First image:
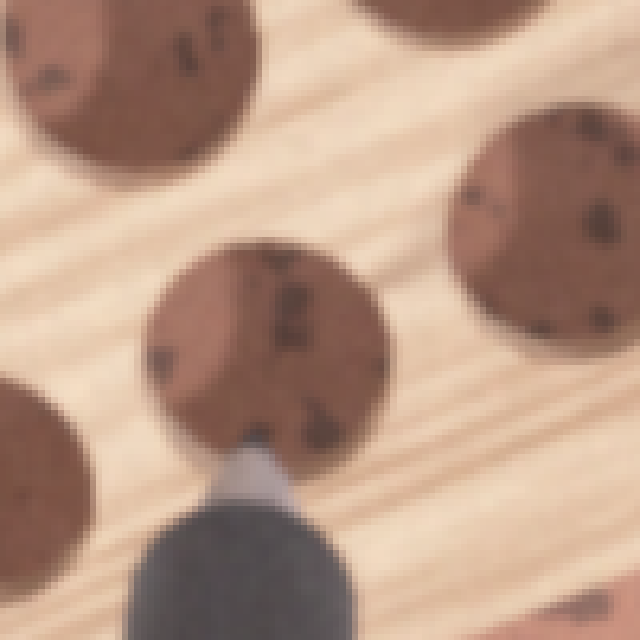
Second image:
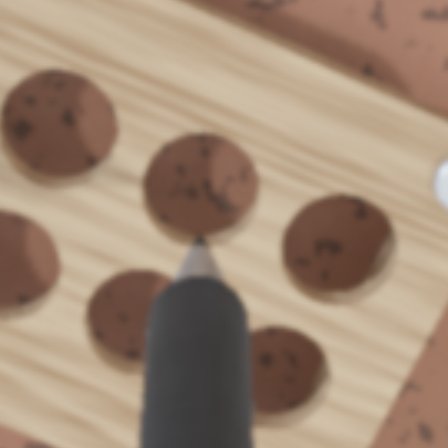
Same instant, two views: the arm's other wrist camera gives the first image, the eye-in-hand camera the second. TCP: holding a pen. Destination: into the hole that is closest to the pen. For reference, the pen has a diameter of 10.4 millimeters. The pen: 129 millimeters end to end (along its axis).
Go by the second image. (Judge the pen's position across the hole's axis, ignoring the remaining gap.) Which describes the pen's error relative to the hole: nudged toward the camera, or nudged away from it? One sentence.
It's nudged away from the camera.
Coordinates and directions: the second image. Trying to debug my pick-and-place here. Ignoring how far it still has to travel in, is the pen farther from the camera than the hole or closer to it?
Farther
